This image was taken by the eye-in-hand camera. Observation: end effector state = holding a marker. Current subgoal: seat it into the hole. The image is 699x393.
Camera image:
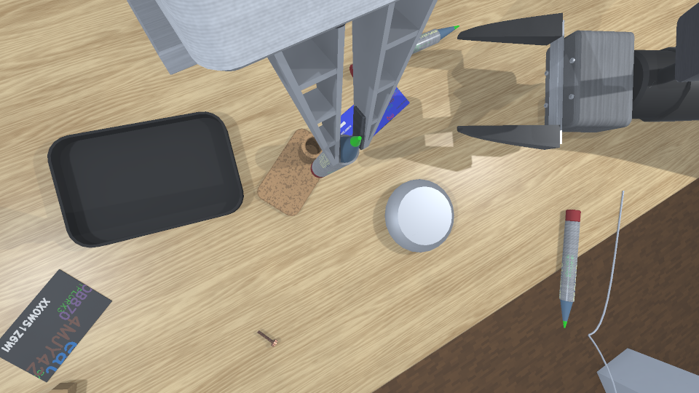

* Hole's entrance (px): (314, 145)
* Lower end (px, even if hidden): (319, 168)
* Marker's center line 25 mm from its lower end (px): (323, 165)
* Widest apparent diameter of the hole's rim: 18 px
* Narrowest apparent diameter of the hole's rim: 17 px
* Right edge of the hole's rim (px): (322, 145)
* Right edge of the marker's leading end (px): (327, 168)
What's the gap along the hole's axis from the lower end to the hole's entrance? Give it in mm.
Can't tell exactly from nearly end-on: probably 21 to 54 mm. A side view would settle it.
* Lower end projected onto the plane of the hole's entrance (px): (315, 172)
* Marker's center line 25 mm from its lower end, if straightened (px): (324, 164)
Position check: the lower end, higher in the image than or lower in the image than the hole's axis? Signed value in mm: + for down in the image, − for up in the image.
26
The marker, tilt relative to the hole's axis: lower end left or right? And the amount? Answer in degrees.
1° right
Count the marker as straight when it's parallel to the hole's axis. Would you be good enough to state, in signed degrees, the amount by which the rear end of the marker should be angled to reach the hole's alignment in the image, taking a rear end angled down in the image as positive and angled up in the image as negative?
-2°
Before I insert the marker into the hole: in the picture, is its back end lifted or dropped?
Dropped
